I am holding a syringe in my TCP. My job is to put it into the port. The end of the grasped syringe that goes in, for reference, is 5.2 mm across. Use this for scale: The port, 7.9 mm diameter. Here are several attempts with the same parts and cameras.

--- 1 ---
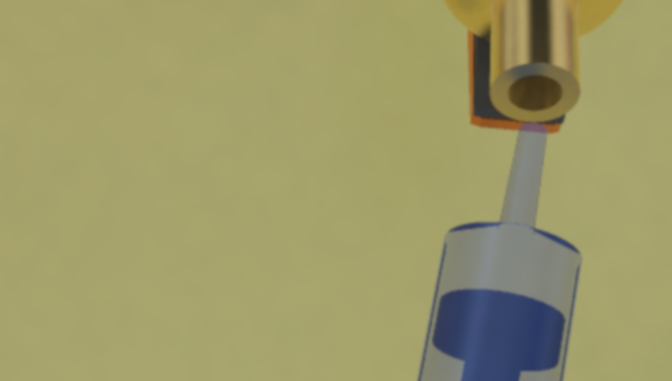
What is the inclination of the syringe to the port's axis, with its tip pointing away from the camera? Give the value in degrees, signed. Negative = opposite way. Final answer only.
-11

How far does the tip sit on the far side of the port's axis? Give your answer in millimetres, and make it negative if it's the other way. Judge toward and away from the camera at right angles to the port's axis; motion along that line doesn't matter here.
+4.4

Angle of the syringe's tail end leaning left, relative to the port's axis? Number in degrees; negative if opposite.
+9

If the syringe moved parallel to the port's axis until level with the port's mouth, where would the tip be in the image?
(533, 113)

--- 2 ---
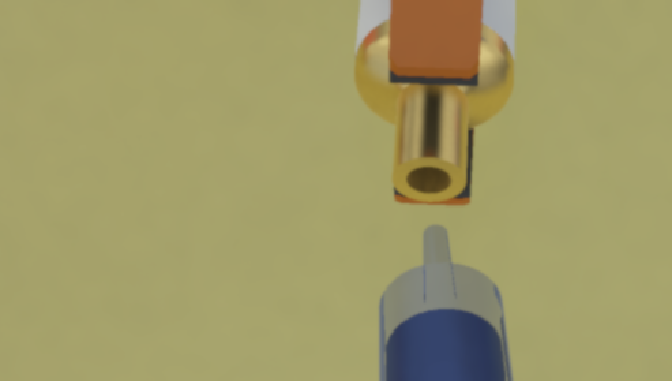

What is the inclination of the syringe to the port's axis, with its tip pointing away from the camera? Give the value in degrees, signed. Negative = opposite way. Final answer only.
+18

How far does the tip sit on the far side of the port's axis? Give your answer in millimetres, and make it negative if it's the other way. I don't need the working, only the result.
+0.8

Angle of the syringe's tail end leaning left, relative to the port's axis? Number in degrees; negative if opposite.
-4

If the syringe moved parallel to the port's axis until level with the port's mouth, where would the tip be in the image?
(437, 183)

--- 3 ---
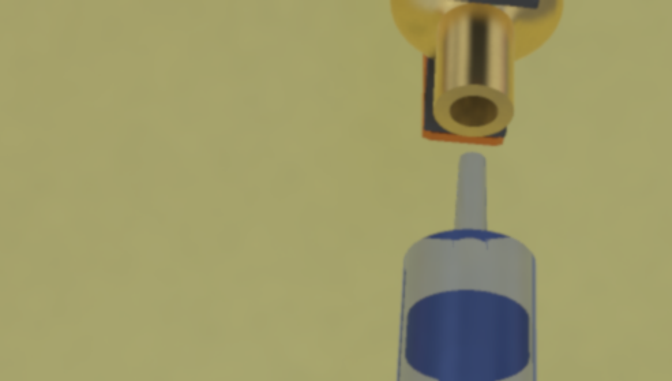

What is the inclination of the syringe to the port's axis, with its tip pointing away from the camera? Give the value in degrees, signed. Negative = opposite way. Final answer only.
0

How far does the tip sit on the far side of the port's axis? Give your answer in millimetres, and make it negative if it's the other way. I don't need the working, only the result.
0.0

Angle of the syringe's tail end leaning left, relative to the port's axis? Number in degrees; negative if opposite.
0

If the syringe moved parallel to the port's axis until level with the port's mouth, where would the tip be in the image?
(473, 111)

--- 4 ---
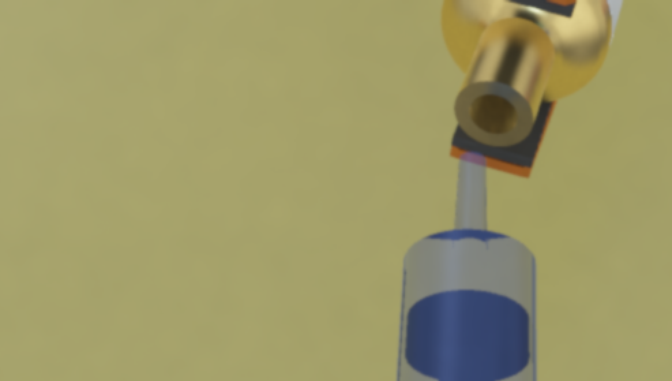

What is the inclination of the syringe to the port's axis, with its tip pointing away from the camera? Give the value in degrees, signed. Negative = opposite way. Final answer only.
-8

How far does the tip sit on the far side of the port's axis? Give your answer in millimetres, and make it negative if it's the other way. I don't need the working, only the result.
+2.9

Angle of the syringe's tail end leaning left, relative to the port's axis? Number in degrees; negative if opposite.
-15

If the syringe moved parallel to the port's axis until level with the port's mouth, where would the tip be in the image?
(484, 126)

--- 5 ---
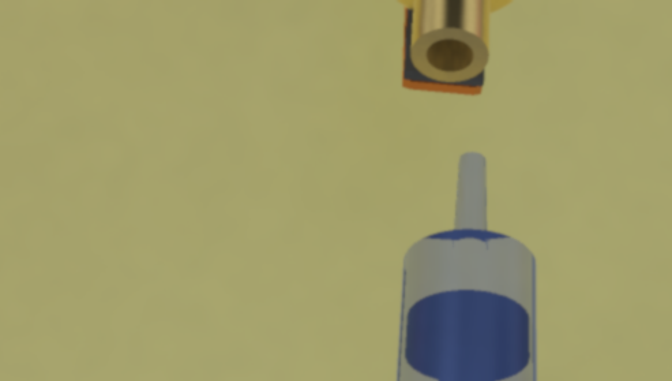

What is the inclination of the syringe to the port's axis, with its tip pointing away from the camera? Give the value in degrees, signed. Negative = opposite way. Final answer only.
0

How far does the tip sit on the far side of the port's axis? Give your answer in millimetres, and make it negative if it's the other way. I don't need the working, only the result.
+0.1

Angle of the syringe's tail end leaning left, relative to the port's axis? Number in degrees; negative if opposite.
0

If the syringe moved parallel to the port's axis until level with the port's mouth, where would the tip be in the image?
(475, 56)
